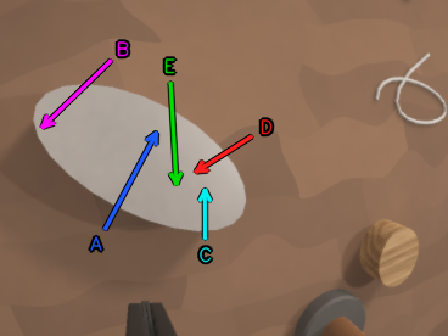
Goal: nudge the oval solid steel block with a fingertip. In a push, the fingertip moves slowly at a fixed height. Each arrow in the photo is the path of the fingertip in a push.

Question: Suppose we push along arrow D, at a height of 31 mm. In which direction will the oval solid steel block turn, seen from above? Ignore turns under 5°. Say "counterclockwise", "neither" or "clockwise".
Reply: clockwise
